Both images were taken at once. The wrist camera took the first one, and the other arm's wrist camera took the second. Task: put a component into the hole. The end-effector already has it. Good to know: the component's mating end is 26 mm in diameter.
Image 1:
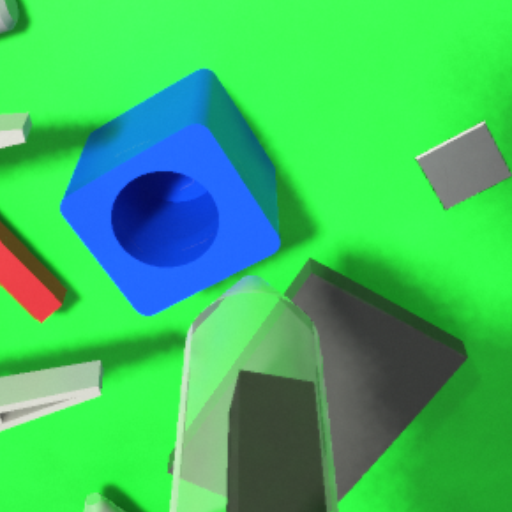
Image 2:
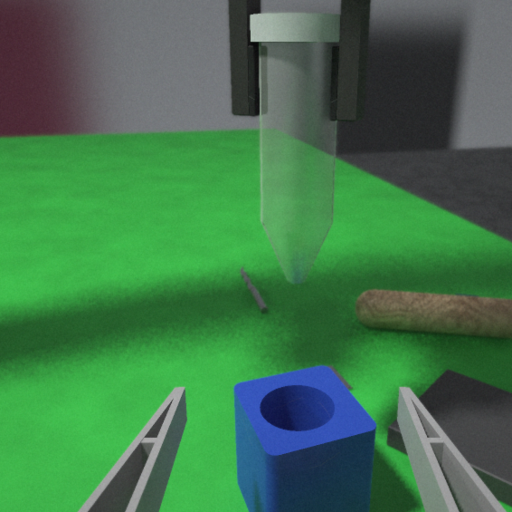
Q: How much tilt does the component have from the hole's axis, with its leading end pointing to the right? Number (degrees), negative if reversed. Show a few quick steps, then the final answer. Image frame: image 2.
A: Leading end at (296, 280)
50 mm back along its center line: (297, 146)
If it were straight, that would be at (297, 146)
The difference has a component of 0.0 px to the left
At about 2.9 px/mm, that's 0.0 / 2.9 = 0.0 mm
Its back end leans asin(0.0 / 50) = 0° that way
Answer: 0
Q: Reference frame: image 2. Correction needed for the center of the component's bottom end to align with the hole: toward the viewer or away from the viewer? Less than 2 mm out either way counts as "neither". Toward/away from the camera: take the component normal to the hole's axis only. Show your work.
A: Image 2: leading end at (296, 280), hole at (297, 406)
Image 1: leading end at (252, 288), hole at (164, 220)
Let g be the gap along the axis, d the offset away from image 2's camera, and s the offset to the right in image 2
s ≈ -1.1 mm
In image 2 it looks 46.4 mm out along the axis: 0.81 g + 0.59 d = 46.4
In image 1 it looks 20.8 mm across the axis (right is positive): 0.94 d + 0.33 s = 20.8
Solving: g = 40.9 mm, d = 22.5 mm
Answer: toward
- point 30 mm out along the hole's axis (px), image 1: (154, 279)
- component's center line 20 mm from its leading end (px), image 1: (252, 340)
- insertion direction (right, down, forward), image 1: [0.00, -0.63, 0.77]
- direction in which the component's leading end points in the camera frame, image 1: [0.00, -0.63, 0.77]
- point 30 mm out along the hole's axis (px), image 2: (298, 335)
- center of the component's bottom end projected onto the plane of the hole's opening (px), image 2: (295, 373)
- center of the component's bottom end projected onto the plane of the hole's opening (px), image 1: (251, 205)
